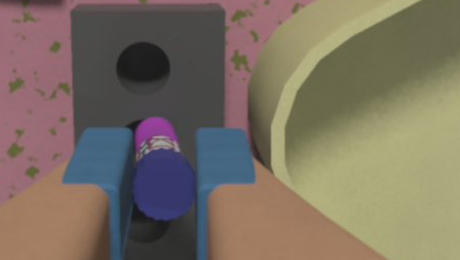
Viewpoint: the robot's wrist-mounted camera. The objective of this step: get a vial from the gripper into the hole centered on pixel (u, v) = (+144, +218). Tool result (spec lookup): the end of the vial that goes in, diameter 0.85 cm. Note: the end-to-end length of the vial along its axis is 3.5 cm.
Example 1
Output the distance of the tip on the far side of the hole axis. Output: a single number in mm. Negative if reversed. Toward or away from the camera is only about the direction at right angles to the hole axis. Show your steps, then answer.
Tip at (155, 136), hole at (144, 218)
Gap along the axis ≈ 1.6 mm
Pushed straight in, it lands at (155, 134)
Its miss has a component of 84.8 px toward the camera
Scale that way ≈ 4.49 px/mm
Offset = 84.8 / 4.49 = 18.9 mm
Answer: -18.9

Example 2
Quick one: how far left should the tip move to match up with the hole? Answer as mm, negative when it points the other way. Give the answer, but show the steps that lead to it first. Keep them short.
Tip at (155, 136), hole at (144, 218)
Gap along the axis ≈ 1.6 mm
Pushed straight in, it lands at (155, 134)
Its miss has a component of 9.2 px right
Scale that way ≈ 4.7 px/mm
Offset = 9.2 / 4.7 = 2.0 mm
Answer: +2.0

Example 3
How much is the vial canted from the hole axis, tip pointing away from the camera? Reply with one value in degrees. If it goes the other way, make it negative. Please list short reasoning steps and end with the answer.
Tip at (155, 136)
30 mm back along its center line: (163, 180)
If it were straight, that would be at (155, 183)
The difference has a component of 3.4 px toward the camera
At about 5.68 px/mm, that's 3.4 / 5.68 = 0.6 mm
Its back end leans asin(0.6 / 30) = 1° that way, so its tip points away from the camera
Answer: +1

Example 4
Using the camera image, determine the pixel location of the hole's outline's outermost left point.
(118, 218)

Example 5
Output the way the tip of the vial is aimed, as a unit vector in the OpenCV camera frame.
[-0.09, -0.17, 0.98]

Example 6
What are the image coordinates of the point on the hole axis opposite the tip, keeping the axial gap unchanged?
(144, 221)
